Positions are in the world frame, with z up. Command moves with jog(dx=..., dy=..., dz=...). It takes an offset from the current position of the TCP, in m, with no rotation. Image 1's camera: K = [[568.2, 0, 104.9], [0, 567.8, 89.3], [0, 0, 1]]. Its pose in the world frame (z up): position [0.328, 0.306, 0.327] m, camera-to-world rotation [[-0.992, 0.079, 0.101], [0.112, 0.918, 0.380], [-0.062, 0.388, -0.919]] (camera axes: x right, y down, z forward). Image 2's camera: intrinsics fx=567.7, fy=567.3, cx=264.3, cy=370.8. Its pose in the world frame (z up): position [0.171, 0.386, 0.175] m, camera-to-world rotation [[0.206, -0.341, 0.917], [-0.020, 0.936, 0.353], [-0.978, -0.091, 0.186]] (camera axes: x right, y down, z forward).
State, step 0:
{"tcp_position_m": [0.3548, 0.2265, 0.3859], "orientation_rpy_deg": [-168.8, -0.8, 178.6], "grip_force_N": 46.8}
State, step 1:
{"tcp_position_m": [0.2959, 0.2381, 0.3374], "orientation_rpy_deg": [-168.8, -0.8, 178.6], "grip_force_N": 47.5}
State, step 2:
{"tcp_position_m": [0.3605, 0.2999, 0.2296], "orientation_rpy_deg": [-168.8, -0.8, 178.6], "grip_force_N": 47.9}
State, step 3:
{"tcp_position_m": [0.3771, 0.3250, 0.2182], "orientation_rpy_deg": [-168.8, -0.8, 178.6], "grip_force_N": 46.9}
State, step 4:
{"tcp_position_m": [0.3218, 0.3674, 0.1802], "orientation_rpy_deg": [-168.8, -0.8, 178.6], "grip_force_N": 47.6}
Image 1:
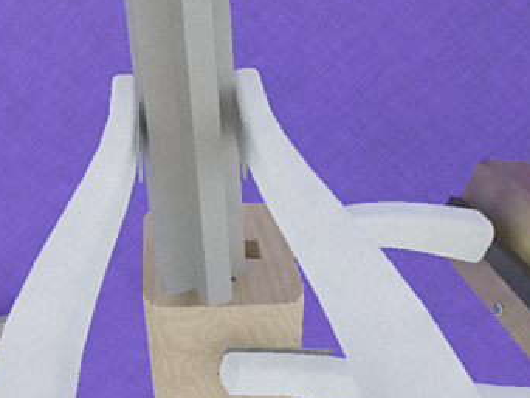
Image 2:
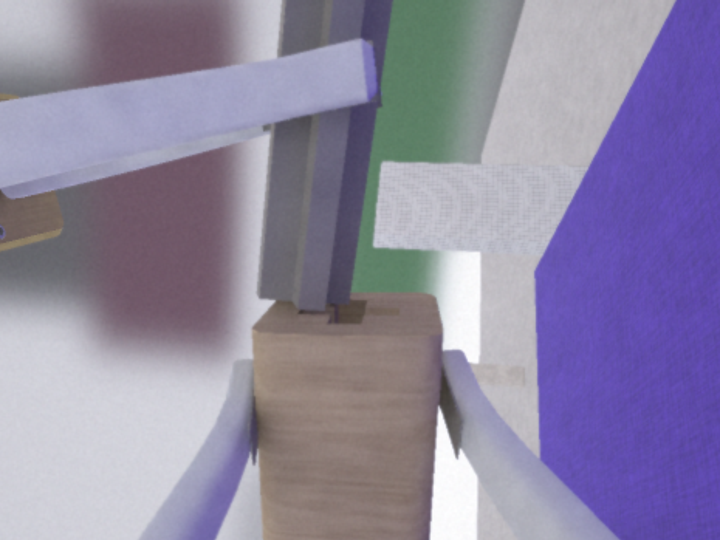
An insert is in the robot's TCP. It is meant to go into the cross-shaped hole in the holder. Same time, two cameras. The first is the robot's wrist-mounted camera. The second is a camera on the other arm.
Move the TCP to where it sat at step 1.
jog(dx=-0.0259, dy=-0.1293, dz=0.1572)

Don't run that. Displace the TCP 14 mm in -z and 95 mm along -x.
jog(dx=-0.0950, dy=0.0000, dz=-0.0140)

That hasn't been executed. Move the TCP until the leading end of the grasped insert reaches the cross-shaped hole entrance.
jog(dx=-0.0058, dy=0.0010, dz=-0.0130)
